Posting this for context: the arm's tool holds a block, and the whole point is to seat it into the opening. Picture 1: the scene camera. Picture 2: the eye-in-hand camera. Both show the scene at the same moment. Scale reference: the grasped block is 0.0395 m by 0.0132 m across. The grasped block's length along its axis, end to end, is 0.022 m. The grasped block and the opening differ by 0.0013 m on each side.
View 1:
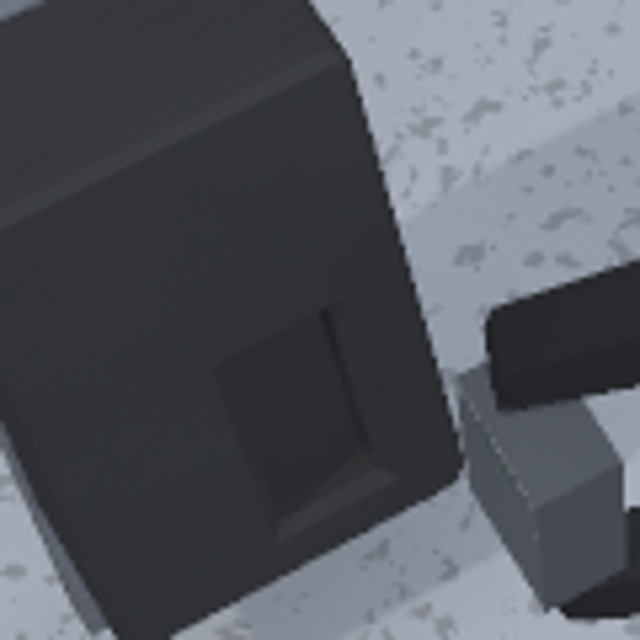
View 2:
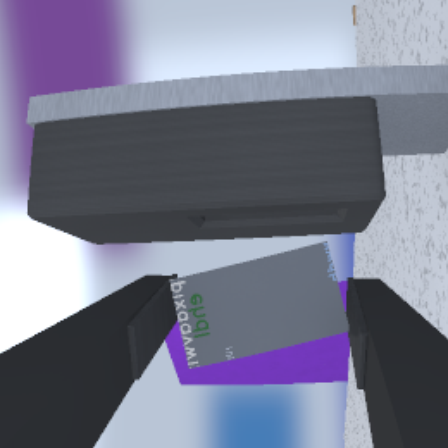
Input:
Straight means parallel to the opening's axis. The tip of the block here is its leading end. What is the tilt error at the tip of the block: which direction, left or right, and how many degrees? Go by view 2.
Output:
Left, 11.6°
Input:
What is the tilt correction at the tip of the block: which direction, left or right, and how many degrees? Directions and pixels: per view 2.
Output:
Right, 11.6°
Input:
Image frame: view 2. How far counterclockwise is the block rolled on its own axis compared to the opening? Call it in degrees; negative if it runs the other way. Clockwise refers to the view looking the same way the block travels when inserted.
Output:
-0.2
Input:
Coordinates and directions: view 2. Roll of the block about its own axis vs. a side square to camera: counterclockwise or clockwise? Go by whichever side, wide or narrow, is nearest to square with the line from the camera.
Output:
counterclockwise
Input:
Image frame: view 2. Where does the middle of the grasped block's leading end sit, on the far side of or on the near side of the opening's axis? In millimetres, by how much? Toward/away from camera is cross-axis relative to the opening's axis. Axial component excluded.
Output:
22.6 mm to the near side
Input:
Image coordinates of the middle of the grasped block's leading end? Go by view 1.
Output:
(503, 411)
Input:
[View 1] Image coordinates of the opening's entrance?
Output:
(308, 424)
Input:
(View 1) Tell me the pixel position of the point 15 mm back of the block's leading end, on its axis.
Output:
(557, 497)
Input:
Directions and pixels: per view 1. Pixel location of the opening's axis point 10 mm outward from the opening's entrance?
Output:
(340, 474)
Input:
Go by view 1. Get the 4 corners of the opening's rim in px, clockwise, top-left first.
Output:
(227, 368), (332, 313), (384, 477), (285, 530)
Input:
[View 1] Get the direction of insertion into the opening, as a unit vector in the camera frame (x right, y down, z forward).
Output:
[-0.56, -0.65, 0.51]
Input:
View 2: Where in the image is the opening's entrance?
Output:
(268, 219)
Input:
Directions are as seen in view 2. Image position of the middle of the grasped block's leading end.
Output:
(250, 264)
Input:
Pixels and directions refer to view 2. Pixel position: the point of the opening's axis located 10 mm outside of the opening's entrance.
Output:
(269, 252)
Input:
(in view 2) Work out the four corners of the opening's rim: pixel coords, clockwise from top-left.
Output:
(194, 217), (340, 210), (337, 220), (204, 227)
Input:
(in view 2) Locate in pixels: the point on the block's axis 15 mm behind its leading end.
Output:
(264, 321)
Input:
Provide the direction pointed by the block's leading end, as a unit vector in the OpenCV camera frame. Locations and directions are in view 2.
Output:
[-0.23, -0.94, 0.23]
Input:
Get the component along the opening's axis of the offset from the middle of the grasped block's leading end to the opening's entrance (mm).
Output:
15.9
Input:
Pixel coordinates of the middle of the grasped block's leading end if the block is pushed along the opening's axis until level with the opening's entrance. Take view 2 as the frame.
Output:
(248, 203)
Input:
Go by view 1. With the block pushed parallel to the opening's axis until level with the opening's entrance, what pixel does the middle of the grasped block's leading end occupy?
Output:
(450, 333)
